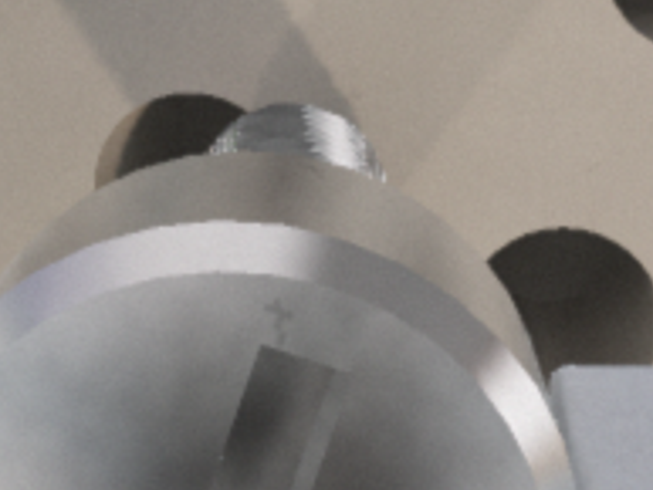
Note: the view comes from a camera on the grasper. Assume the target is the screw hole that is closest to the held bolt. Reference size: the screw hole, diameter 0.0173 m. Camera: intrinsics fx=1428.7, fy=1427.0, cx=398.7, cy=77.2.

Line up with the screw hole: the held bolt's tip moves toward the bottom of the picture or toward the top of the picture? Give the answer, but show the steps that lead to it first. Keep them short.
Tip at (292, 190), screw hole at (192, 190)
Gap along the axis ≈ 2.5 mm
Pushed straight in, it lands at (296, 184)
Its miss has a component of 8.0 px toward the top of the picture
Scale that way ≈ 11.28 px/mm
Offset = 8.0 / 11.28 = 0.7 mm
Final answer: down
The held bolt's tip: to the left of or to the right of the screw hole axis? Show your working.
Tip at (292, 190), screw hole at (192, 190)
Gap along the axis ≈ 2.5 mm
Pushed straight in, it lands at (296, 184)
Its miss has a component of 104.1 px to the right
Scale that way ≈ 11.46 px/mm
Offset = 104.1 / 11.46 = 9.1 mm
Final answer: right
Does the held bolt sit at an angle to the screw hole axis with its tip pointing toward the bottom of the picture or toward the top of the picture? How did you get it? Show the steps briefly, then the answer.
Tip at (292, 190)
50 mm back along its center line: (248, 453)
If it were straight, that would be at (156, 421)
The difference has a component of 31.2 px toward the bottom of the picture
At about 18.93 px/mm, that's 31.2 / 18.93 = 1.6 mm
Its tail end leans asin(1.6 / 50) = 2° that way, so its tip points toward the top of the picture
Final answer: up
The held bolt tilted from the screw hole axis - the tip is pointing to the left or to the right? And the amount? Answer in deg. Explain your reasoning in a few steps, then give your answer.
Tip at (292, 190)
50 mm back along its center line: (248, 453)
If it were straight, that would be at (156, 421)
The difference has a component of 90.8 px to the right
At about 19.75 px/mm, that's 90.8 / 19.75 = 4.6 mm
Its tail end leans asin(4.6 / 50) = 5° that way, so its tip points to the left
Final answer: 5° left
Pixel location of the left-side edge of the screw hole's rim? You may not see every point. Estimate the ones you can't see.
(94, 189)
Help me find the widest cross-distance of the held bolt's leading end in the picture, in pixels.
171
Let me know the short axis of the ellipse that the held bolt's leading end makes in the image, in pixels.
164
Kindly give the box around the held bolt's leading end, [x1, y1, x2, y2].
[206, 107, 377, 272]
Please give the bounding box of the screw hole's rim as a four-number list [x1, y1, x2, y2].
[94, 92, 291, 287]
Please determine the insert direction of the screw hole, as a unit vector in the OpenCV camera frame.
[0.06, -0.15, 0.99]
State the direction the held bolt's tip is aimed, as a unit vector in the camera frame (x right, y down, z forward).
[-0.03, -0.19, 0.98]
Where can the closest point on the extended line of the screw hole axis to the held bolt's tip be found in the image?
(186, 197)
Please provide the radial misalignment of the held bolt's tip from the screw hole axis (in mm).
9.1
